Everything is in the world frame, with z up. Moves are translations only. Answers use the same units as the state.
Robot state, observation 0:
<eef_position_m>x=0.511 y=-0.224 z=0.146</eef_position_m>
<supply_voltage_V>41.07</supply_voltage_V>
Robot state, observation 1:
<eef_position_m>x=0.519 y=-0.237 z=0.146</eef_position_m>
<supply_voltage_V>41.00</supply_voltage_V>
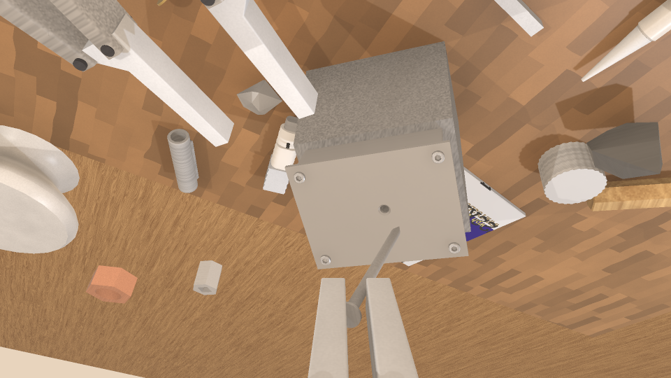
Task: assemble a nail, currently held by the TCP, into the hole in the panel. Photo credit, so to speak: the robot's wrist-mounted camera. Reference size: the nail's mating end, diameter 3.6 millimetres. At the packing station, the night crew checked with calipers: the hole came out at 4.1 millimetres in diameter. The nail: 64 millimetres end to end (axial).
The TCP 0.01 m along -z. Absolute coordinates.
x=0.519 y=-0.237 z=0.136
